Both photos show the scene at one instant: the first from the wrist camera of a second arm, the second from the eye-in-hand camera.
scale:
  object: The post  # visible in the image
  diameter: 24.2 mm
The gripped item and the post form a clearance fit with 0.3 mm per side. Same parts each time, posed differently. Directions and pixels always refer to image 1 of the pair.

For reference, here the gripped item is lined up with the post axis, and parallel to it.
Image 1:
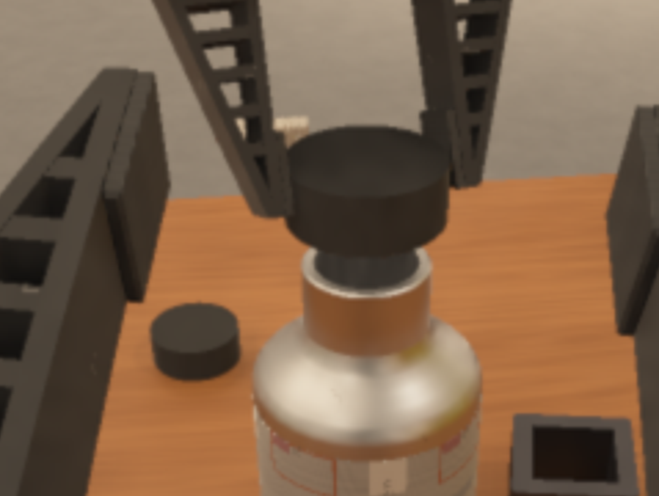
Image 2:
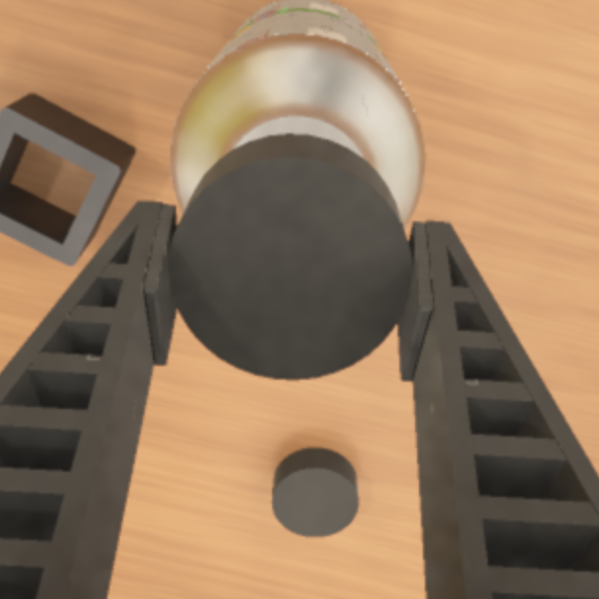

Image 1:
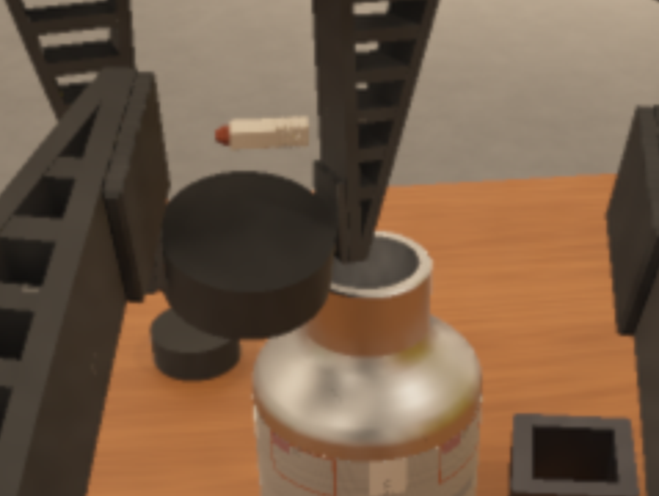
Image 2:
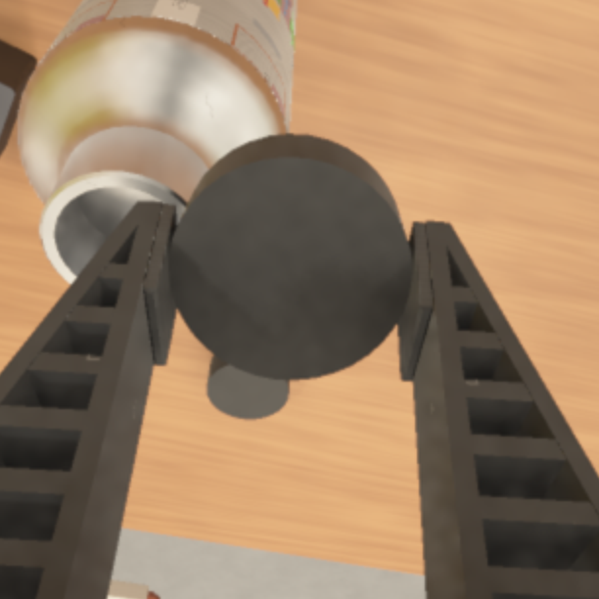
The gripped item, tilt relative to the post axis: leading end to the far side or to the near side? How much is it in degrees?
far side, 14°
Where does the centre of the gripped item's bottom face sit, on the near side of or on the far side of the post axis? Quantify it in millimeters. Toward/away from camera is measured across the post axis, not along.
near side, 12.0 mm
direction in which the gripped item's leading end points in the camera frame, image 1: [-0.13, 0.76, 0.63]
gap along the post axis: 4.5 mm

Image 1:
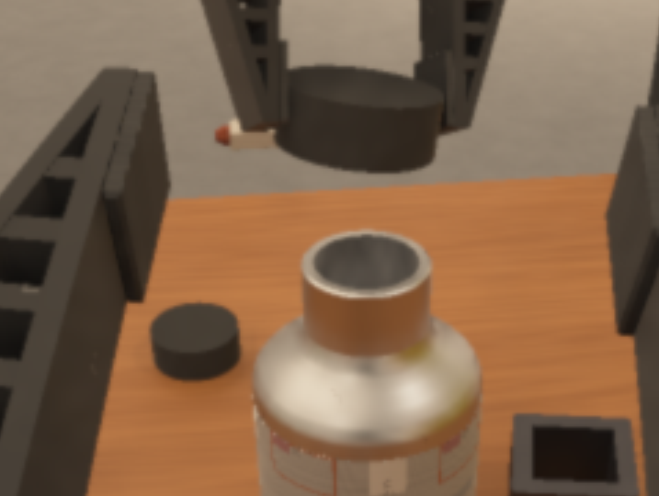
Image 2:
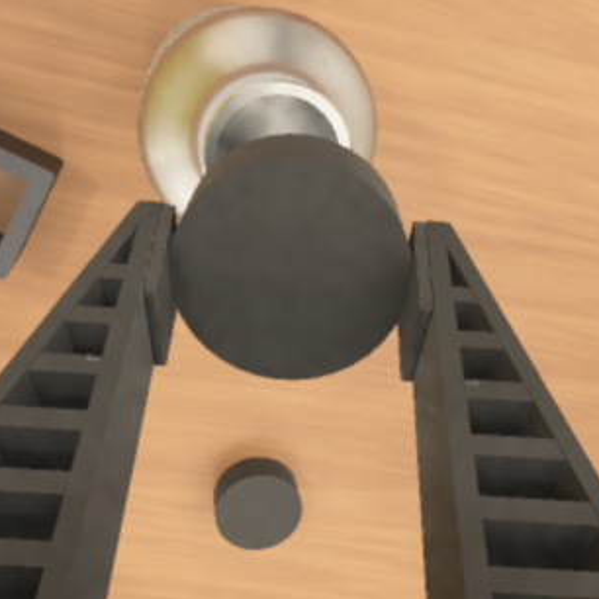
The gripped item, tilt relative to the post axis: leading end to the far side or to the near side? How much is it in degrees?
near side, 8°
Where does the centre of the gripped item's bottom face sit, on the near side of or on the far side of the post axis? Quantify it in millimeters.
far side, 7.4 mm
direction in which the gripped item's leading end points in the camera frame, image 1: [-0.14, 0.94, 0.30]
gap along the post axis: 19.7 mm
